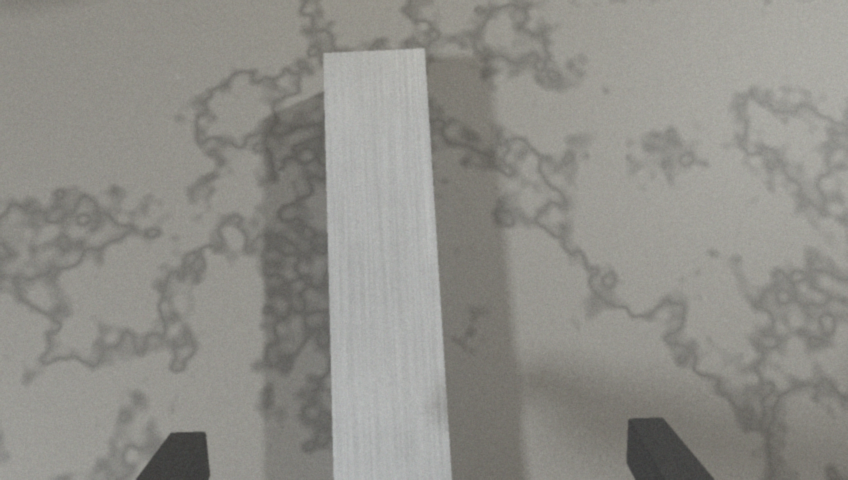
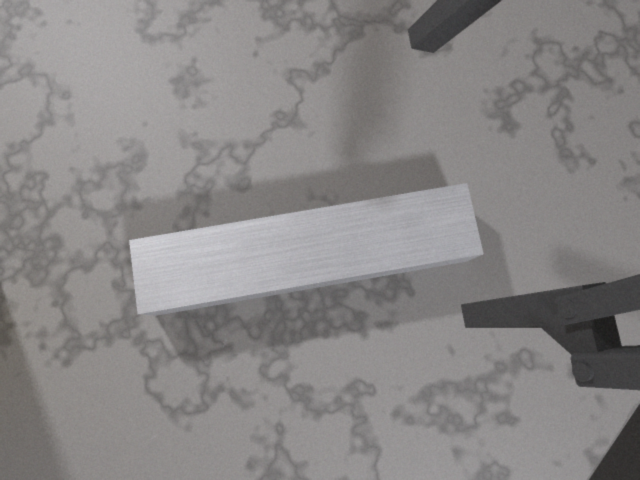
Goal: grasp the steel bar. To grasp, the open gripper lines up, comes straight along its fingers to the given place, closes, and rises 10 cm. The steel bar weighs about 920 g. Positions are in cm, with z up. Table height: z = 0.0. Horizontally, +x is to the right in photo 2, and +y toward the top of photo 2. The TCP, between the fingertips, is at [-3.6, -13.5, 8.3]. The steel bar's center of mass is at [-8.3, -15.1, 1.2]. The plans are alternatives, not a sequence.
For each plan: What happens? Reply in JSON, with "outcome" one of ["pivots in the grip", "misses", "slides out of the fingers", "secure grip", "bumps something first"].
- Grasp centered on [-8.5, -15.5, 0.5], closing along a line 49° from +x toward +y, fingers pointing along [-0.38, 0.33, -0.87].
{"outcome": "bumps something first"}
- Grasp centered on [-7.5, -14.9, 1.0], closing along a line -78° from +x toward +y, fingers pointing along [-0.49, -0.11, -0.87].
{"outcome": "secure grip"}
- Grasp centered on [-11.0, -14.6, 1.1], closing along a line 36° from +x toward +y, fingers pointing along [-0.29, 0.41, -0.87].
{"outcome": "bumps something first"}
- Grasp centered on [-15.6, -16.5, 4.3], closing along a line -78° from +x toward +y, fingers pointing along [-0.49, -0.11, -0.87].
{"outcome": "misses"}
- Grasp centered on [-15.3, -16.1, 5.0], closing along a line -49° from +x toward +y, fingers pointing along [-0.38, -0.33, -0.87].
{"outcome": "misses"}
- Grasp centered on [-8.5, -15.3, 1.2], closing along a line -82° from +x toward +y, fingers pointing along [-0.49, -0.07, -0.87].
{"outcome": "secure grip"}
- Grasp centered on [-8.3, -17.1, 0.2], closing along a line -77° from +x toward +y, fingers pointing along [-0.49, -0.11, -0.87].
{"outcome": "bumps something first"}
